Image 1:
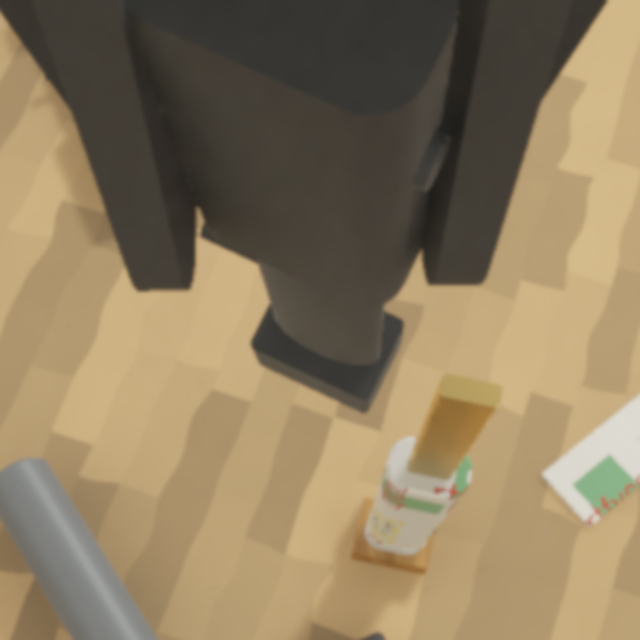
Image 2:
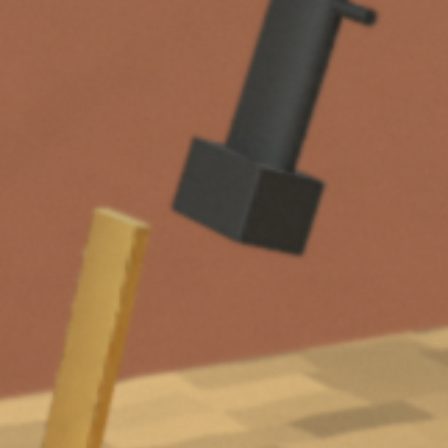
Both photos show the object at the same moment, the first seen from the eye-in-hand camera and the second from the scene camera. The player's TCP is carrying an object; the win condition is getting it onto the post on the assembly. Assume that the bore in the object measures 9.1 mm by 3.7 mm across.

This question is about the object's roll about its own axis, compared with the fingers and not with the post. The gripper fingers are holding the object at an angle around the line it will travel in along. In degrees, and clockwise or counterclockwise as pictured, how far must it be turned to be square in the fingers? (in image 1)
27 degrees, counterclockwise
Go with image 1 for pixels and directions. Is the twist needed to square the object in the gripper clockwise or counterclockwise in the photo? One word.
counterclockwise
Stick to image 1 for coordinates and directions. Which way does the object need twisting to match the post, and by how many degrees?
Counterclockwise, 14°
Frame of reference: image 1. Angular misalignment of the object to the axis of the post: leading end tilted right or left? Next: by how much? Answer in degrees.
Right, 1°
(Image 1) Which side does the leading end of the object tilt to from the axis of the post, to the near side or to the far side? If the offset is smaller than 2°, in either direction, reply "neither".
Far side
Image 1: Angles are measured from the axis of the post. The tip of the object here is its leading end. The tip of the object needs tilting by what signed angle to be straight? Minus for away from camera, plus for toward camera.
+6°
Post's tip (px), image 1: [471, 390]
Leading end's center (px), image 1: [329, 352]
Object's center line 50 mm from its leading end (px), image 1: [312, 227]
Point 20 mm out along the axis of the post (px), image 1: [495, 344]
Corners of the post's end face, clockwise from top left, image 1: [442, 372], [503, 385], [499, 408], [438, 395]
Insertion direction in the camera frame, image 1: [0.01, 0.16, 0.99]
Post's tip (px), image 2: [121, 217]
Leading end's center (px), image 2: [235, 233]
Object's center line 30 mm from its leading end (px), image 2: [301, 22]
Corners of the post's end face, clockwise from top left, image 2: [91, 208], [107, 208], [152, 226], [136, 226]
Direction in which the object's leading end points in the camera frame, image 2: [-0.30, 0.95, 0.03]
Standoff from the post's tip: 3.8 mm
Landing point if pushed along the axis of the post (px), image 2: [229, 260]
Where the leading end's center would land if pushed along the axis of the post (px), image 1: [329, 360]
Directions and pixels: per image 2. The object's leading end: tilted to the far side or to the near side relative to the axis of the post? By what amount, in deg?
Near side, 4°
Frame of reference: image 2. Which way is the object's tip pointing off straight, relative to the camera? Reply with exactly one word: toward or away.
toward
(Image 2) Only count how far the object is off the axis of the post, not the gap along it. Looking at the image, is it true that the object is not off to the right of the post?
No
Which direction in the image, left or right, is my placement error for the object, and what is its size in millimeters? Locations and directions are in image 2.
Right, 15.8 mm
